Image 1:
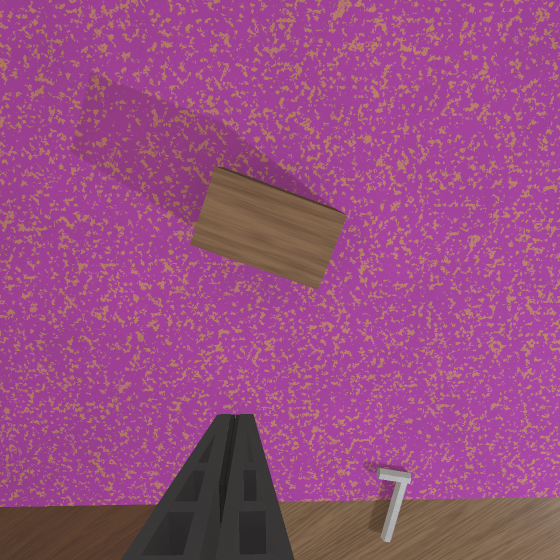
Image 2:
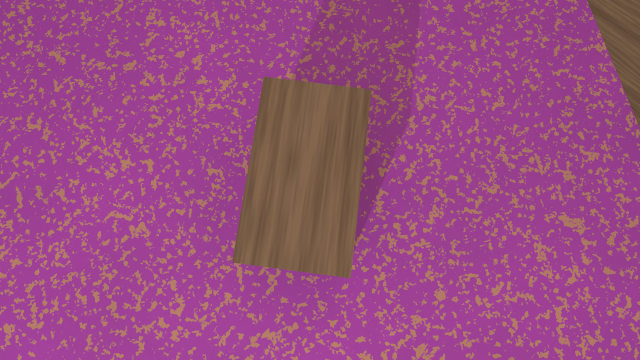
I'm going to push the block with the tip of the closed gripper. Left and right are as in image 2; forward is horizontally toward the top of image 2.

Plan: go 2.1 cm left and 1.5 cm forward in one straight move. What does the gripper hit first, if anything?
Nothing
